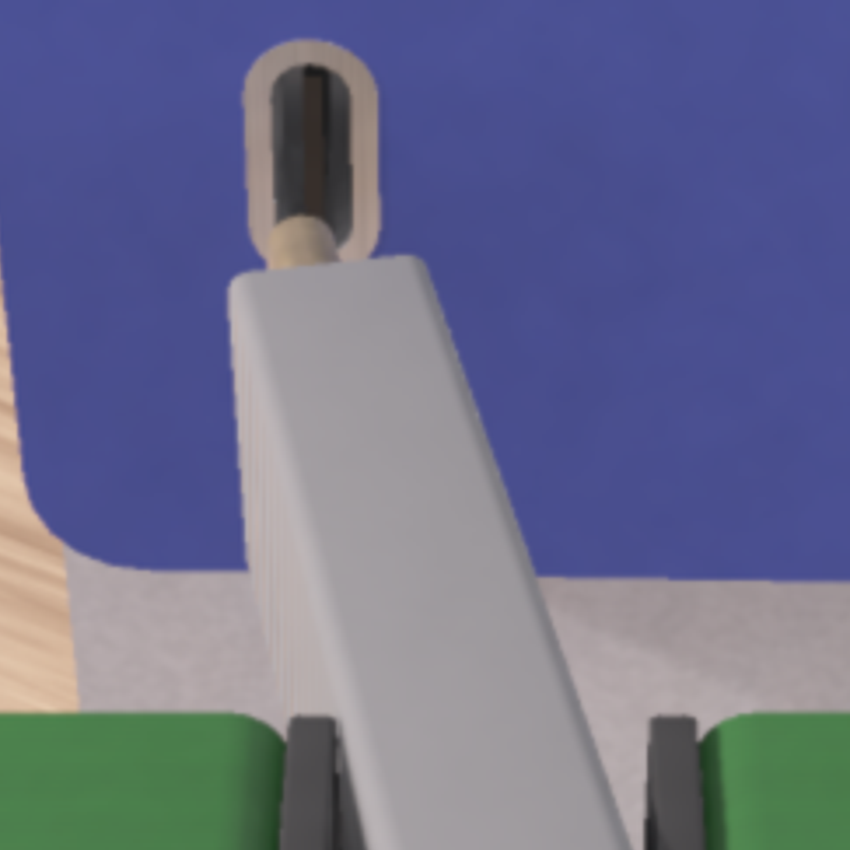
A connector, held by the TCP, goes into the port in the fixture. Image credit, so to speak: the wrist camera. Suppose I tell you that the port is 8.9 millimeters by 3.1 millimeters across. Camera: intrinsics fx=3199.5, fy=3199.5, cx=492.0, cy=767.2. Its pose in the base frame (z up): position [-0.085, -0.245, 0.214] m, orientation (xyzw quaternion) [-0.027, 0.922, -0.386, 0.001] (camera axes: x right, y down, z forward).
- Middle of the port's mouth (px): [312, 162]
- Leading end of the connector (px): [303, 310]
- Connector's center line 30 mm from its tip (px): [450, 817]
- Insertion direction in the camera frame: [0.00, -0.70, 0.71]
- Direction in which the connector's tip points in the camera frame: [-0.19, -0.62, 0.76]
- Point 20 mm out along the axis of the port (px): [286, 494]
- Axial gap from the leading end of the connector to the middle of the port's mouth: 7 mm
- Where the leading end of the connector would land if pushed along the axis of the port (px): [311, 200]
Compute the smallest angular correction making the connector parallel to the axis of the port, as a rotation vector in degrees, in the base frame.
[-5, 0, -11]
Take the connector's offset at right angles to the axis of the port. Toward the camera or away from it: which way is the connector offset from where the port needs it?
Away
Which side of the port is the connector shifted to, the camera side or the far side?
The far side, 2 mm.
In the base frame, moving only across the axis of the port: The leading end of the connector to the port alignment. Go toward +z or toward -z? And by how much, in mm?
+z, 2 mm
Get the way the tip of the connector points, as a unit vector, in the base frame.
[0.24, -0.97, -0.10]
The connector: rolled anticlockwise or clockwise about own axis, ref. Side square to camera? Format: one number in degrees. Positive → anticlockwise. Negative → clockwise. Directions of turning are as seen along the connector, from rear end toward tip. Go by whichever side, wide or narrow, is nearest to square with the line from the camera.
-11
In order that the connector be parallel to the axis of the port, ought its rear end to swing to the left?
Yes
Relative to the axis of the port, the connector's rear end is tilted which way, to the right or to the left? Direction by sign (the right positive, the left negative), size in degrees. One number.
11
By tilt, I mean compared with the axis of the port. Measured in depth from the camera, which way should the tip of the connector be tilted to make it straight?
Toward the camera
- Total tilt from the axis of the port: 13 degrees
